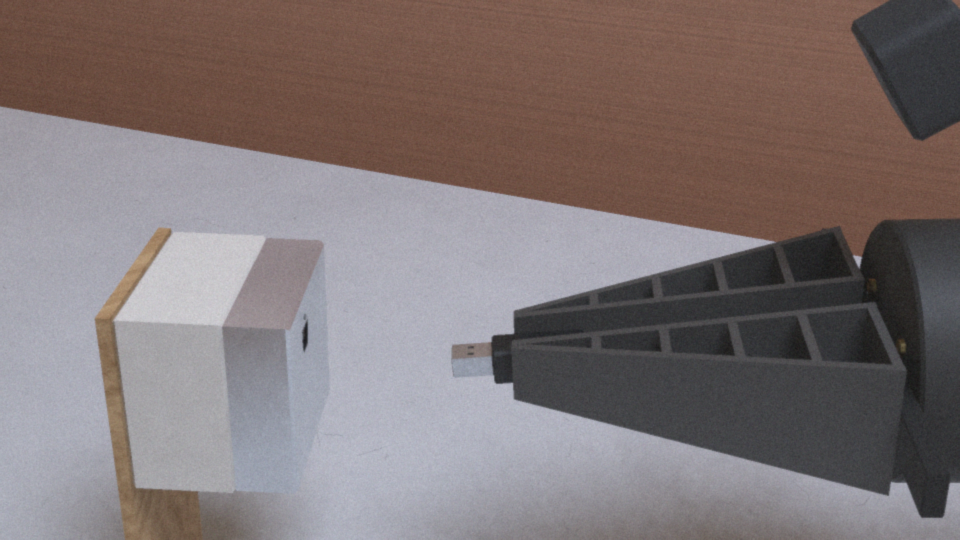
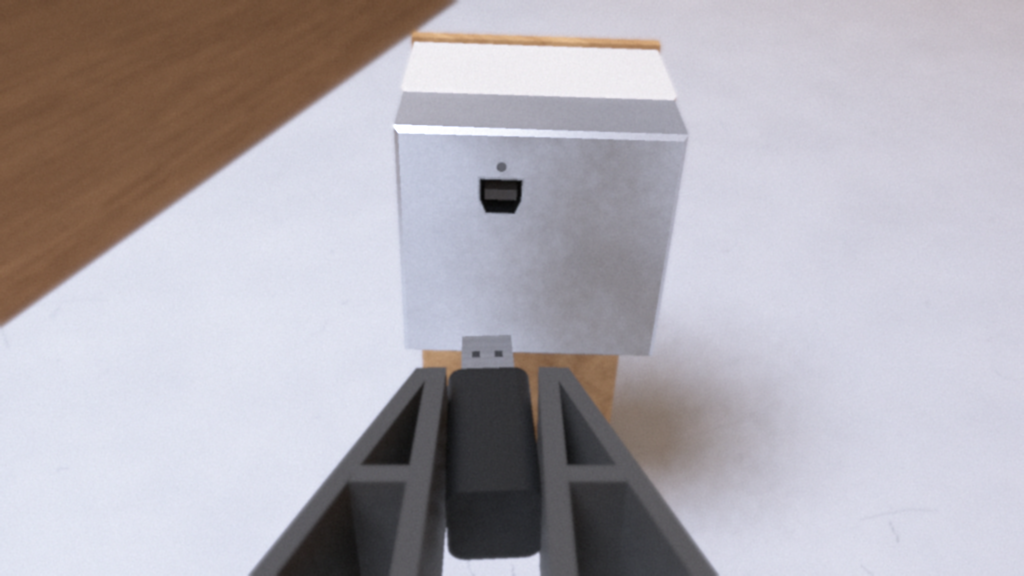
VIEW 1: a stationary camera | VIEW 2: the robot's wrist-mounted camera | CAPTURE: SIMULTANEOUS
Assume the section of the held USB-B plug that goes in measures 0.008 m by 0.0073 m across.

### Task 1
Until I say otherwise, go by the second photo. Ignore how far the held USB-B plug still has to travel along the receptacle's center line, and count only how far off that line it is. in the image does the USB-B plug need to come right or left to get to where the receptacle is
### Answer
right
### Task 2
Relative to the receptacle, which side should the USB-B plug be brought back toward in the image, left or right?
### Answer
Right
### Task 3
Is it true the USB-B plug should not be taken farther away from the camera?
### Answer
Yes
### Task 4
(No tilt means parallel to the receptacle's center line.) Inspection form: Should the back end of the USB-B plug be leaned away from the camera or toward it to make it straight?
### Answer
The back end should be leaned 6° away from the camera.
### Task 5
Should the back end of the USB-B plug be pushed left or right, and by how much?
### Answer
Left, 3°
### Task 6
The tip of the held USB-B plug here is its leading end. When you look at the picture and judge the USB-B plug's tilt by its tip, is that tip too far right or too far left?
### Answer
The tip is too far left.
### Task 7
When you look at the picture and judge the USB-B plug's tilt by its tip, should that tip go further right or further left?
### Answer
The tip should go further right.
